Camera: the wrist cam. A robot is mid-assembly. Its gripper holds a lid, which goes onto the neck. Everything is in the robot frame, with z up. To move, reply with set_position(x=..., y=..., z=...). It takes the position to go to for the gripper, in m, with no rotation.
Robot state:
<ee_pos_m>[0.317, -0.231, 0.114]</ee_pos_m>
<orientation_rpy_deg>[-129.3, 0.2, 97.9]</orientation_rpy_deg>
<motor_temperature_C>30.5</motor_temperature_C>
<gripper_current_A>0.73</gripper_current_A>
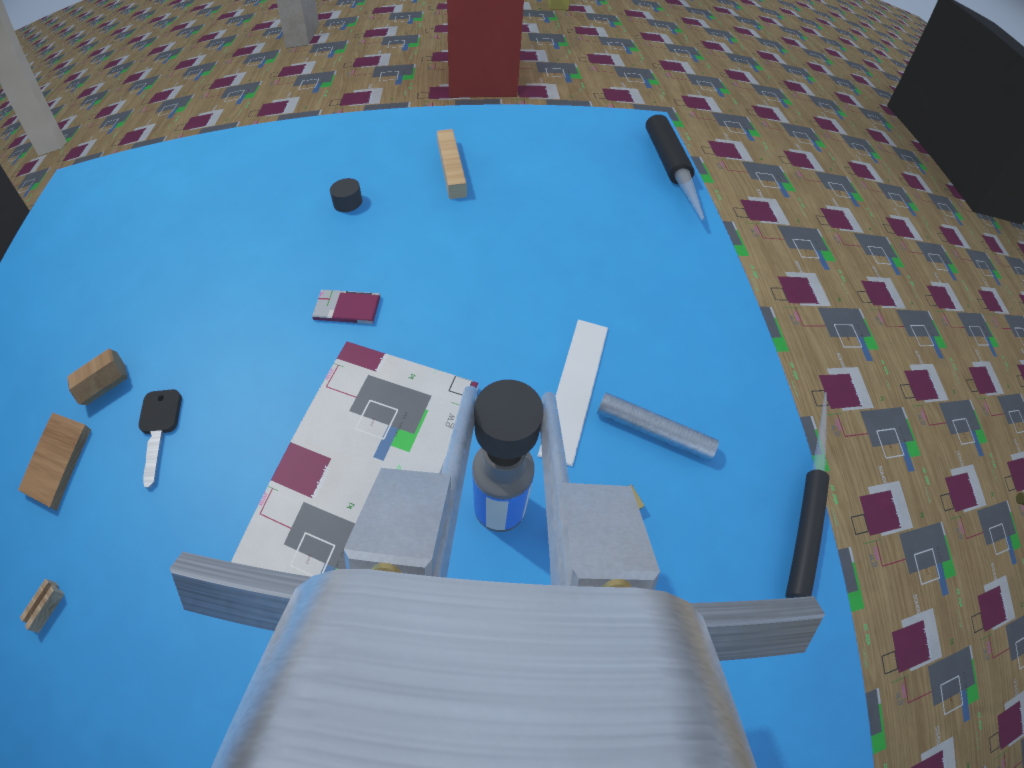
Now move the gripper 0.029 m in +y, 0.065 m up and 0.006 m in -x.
set_position(x=0.311, y=-0.202, z=0.179)
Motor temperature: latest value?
30.5 C
